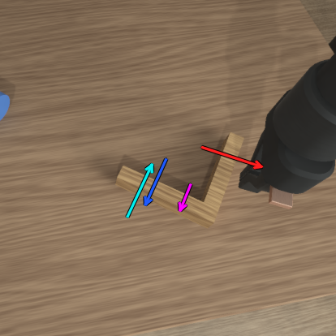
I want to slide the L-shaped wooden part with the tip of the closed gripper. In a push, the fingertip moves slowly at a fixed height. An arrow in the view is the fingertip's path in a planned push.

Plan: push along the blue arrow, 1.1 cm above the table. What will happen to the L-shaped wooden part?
It slides, and turns counterclockwise by about 20° (seen from above).

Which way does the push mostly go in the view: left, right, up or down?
down
